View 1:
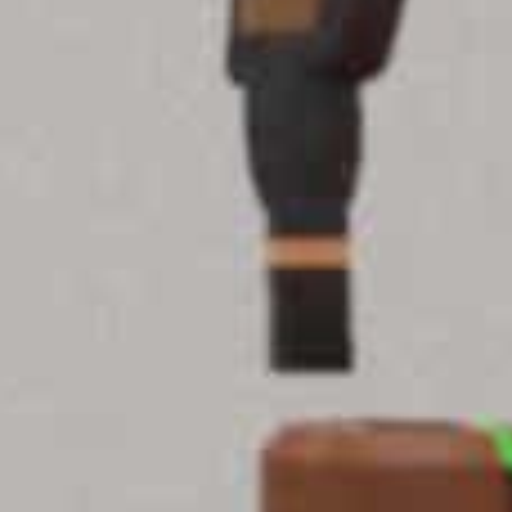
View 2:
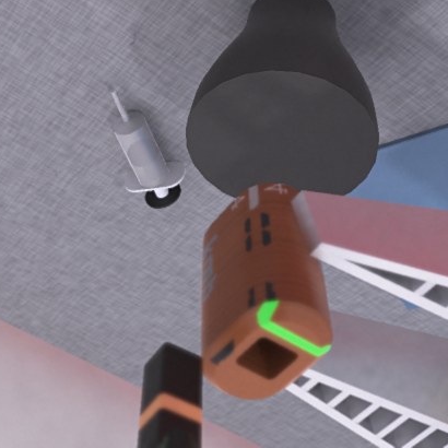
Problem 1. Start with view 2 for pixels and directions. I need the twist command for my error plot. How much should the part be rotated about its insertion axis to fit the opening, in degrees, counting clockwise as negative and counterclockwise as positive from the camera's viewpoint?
-4°
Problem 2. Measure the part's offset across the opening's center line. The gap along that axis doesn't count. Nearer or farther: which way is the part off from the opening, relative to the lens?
Nearer
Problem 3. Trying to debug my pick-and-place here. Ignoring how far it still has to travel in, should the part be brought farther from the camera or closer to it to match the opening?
Farther
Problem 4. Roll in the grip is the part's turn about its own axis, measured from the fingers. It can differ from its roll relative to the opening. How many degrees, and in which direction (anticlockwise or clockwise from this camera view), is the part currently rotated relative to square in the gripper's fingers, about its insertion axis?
31°, clockwise
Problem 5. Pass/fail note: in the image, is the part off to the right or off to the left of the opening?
Off to the left
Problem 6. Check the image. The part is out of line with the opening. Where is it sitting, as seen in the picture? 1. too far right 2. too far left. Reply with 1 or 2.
2
